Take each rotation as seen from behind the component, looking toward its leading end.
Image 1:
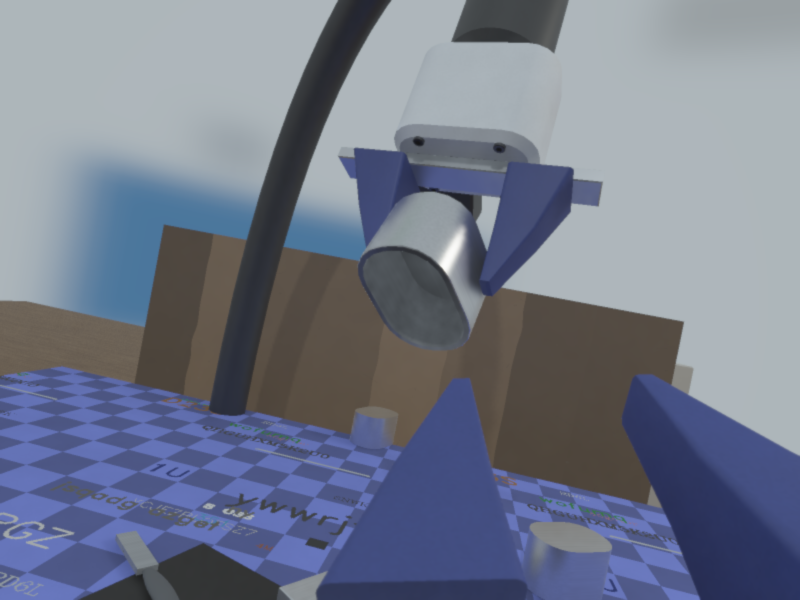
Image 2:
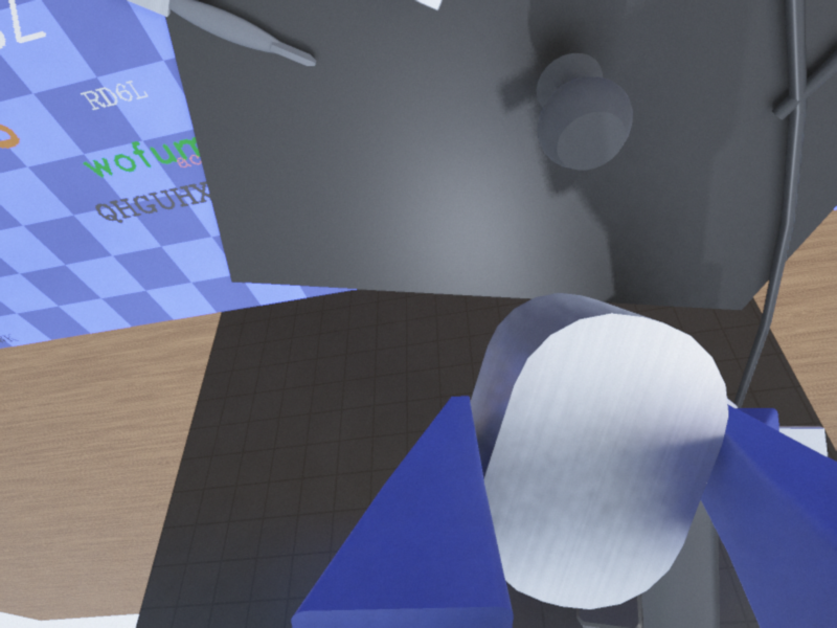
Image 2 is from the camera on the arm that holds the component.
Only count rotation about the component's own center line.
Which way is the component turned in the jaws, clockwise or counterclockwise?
Clockwise
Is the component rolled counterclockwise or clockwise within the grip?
Clockwise
